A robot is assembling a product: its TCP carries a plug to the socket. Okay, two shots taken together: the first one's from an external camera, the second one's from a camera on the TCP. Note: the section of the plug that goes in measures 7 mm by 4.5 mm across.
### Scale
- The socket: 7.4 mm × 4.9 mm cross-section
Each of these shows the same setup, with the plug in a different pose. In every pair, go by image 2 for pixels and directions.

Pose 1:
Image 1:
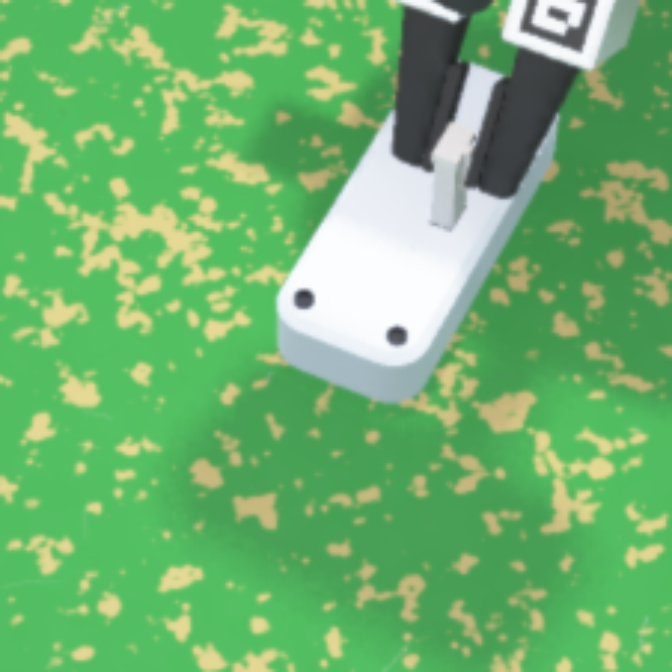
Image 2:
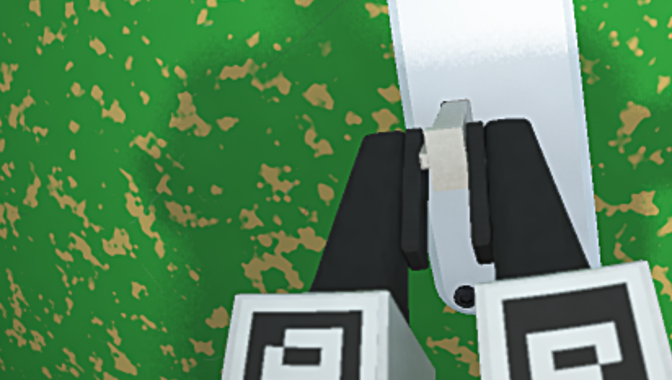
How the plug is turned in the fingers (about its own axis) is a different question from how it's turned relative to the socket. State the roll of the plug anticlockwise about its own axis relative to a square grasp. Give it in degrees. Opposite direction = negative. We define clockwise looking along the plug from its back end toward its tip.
0
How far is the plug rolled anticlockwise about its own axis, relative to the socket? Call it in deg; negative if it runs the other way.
0
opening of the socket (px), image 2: (458, 122)
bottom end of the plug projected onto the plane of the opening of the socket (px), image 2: (458, 122)

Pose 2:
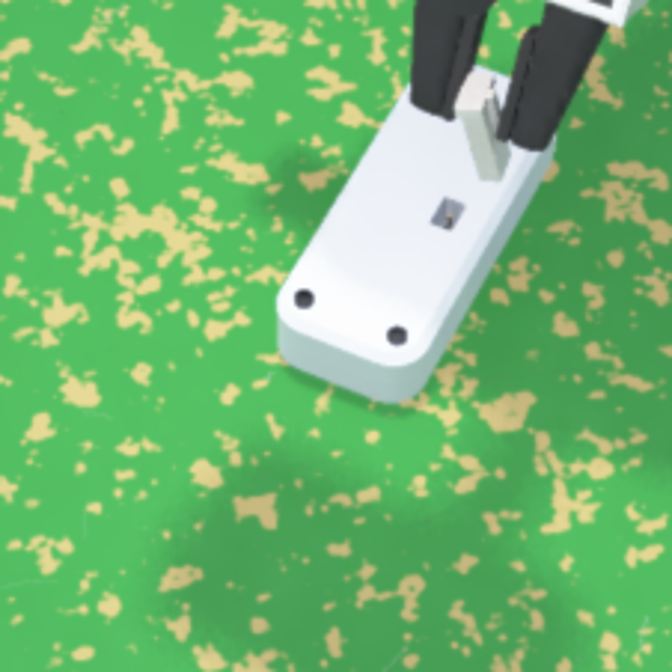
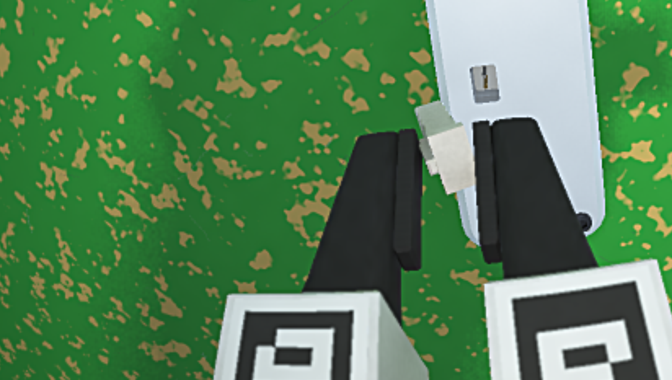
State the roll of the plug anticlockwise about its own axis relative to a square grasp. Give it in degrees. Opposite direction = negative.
9
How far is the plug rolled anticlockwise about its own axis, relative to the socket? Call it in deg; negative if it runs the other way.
8
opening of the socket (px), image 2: (484, 84)
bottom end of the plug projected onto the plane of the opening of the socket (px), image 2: (441, 90)

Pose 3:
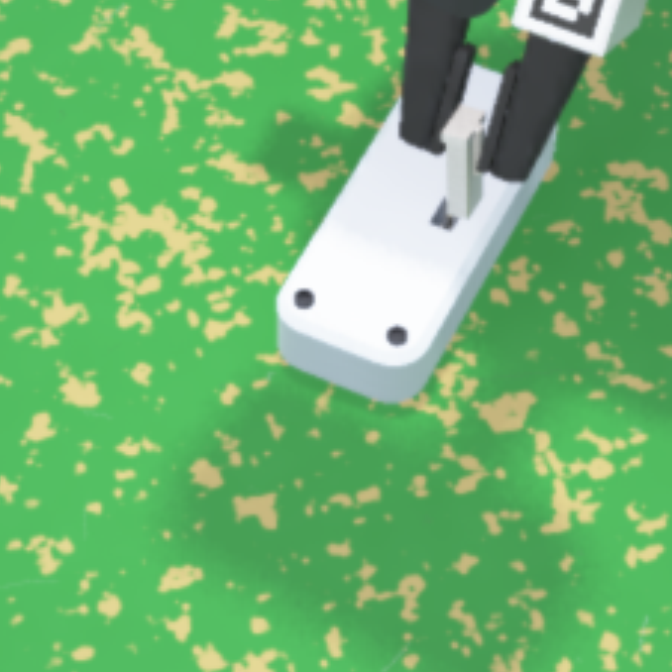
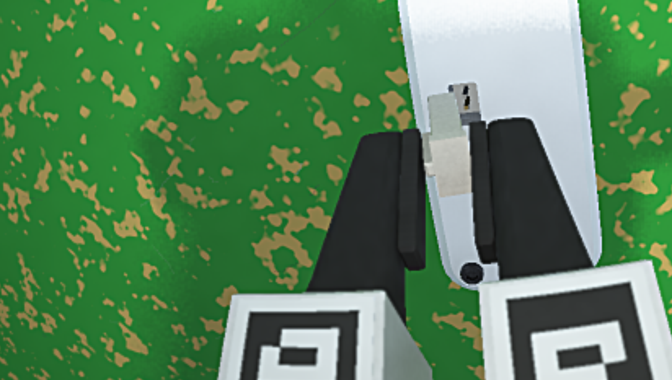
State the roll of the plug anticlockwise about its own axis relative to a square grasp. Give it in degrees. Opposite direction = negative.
0
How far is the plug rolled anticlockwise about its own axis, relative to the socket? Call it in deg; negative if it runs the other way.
0
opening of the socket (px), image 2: (464, 104)
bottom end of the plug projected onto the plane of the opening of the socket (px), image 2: (445, 106)
